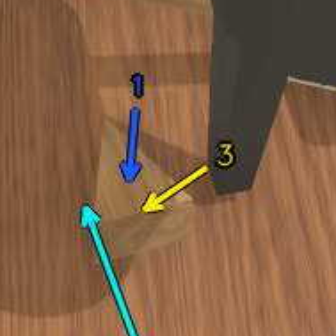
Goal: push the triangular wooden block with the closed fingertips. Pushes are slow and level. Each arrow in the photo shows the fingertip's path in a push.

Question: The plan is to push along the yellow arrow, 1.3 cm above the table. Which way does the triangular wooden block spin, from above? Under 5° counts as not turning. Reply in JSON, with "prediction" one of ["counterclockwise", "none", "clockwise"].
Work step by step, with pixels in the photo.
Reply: The push goes from [205, 168] to [145, 209].
In the photo, it goes mostly left.
The center of mass is at [128, 200].
The push's line passes below the center of mass.
Pushing left, below the center of mass, turns it clockwise.
Answer: {"prediction": "clockwise"}
